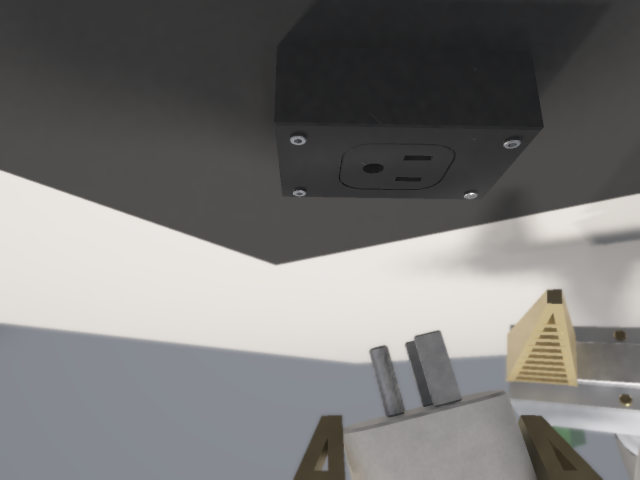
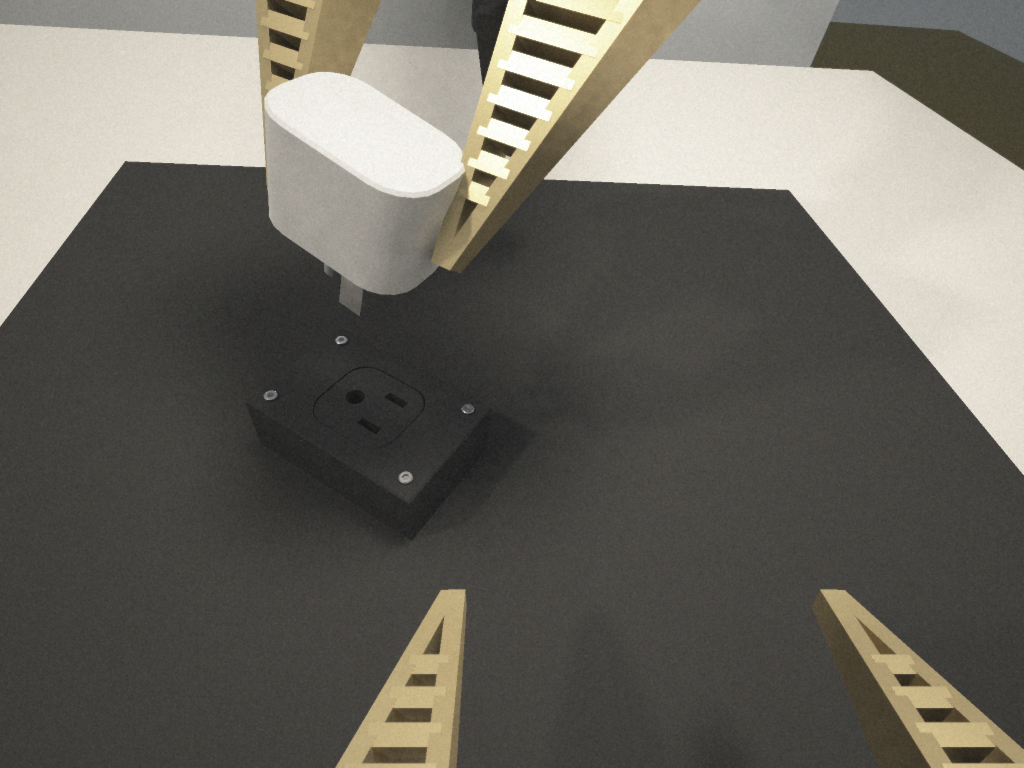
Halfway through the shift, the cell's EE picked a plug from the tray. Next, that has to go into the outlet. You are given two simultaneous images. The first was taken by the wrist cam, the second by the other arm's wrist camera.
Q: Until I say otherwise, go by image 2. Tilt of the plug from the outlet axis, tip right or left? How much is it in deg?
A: Left, 10°
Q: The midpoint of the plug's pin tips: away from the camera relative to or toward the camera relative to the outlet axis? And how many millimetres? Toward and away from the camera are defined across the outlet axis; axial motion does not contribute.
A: 0 mm
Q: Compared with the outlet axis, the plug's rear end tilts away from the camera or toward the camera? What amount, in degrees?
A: Toward, 9°
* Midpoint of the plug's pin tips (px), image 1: x=401, y=341
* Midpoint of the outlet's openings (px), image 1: x=394, y=168
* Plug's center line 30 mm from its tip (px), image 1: x=438, y=473
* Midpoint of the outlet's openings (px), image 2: x=369, y=405
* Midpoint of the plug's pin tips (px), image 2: x=352, y=284
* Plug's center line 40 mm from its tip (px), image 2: x=367, y=143
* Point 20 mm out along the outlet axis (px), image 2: x=363, y=359
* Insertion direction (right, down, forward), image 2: [-0.09, 0.67, 0.73]
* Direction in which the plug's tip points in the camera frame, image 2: [-0.30, 0.56, 0.77]
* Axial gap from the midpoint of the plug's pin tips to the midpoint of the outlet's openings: 47 mm
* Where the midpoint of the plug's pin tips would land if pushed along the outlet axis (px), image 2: x=368, y=404
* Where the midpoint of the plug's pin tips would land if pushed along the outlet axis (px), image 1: x=392, y=168
